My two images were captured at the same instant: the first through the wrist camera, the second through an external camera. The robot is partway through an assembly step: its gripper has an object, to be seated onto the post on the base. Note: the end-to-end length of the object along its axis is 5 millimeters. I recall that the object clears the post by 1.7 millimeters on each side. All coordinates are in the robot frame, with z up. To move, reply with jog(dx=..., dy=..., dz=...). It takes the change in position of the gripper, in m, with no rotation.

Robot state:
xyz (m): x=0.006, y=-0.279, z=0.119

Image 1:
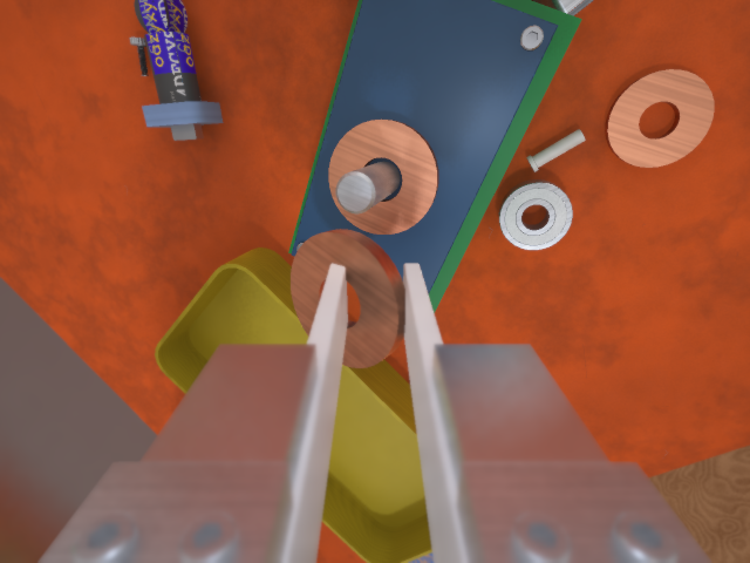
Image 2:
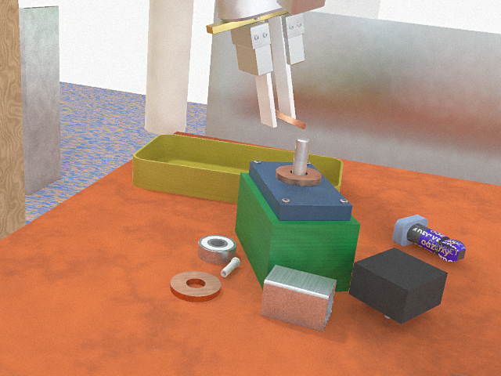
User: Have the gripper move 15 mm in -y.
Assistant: jog(dx=0.000, dy=-0.015, dz=0.000)
